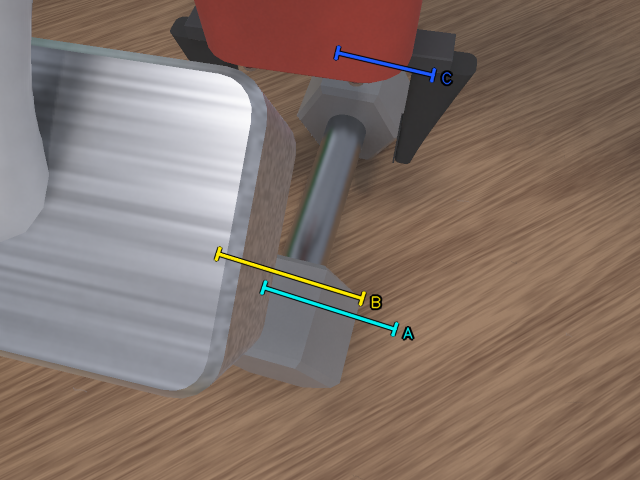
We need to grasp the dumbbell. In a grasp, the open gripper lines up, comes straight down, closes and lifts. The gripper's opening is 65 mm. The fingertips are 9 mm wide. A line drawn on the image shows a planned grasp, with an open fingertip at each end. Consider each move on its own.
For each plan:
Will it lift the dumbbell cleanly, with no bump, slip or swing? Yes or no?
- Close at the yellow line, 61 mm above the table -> No
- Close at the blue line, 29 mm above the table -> No
